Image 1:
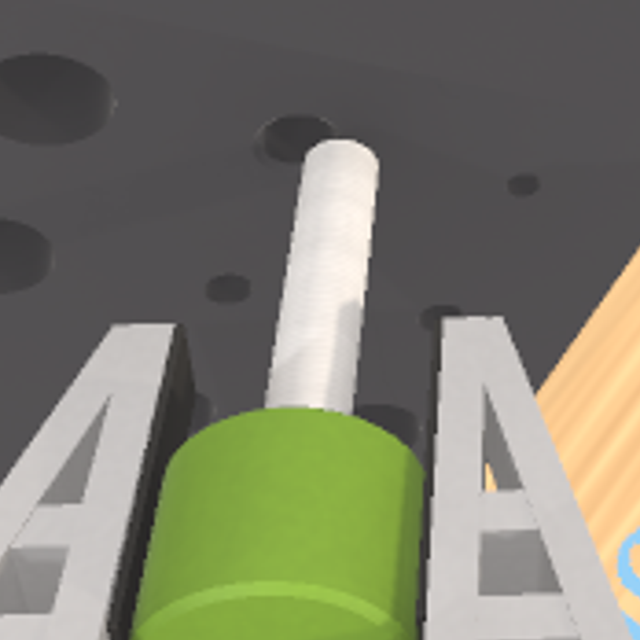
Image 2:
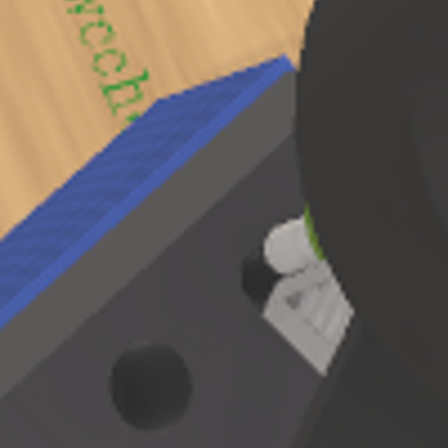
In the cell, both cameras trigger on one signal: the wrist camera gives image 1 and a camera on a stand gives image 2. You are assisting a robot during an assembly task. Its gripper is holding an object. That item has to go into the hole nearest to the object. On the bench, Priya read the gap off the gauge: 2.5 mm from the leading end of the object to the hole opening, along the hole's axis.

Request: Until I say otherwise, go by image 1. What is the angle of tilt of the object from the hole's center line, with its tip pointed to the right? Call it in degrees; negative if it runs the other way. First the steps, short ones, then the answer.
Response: Tip at [341, 166]
30 mm back along its center line: [295, 506]
If it were straight, that would be at [353, 541]
The difference has a component of 56.9 px to the left
At about 17.03 px/mm, that's 56.9 / 17.03 = 3.3 mm
Its tail end leans asin(3.3 / 30) = 6° that way, so its tip points to the right
So: 6

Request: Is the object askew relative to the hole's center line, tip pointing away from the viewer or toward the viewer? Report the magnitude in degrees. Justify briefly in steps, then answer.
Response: If it were straight, the object would be seen about 50° from end-on
It's seen about 42° from end-on
Its tail end leans 50 - 42 = 8° toward the viewer, so its tip points away from the viewer
So: 8° away
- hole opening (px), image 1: [298, 145]
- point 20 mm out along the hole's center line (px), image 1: [300, 374]
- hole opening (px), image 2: [267, 278]
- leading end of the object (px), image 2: [288, 249]
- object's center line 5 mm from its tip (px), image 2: [303, 244]
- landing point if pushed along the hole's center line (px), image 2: [277, 252]
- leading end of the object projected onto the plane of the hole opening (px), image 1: [340, 141]

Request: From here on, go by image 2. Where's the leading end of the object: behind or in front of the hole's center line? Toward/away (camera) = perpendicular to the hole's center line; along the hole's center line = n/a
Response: behind

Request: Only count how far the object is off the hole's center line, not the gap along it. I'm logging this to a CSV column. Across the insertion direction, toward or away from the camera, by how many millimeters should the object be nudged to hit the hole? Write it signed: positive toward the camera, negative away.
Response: 2.0
